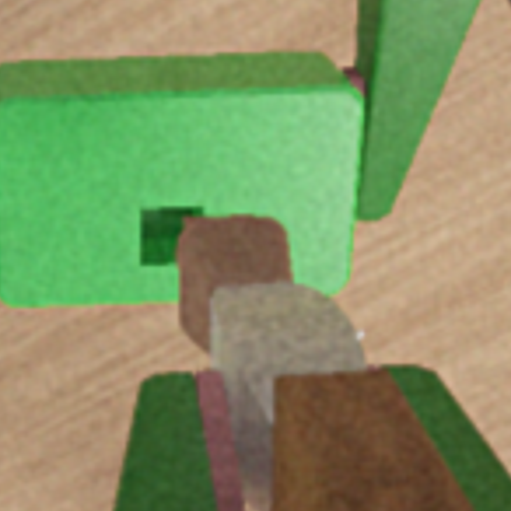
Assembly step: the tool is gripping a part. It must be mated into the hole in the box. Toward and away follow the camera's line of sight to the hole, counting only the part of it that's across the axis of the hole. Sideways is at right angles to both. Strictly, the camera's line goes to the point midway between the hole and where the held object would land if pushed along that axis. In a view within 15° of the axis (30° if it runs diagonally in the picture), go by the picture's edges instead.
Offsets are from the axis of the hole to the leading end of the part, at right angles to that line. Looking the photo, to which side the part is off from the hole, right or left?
Right
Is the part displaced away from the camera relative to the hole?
No
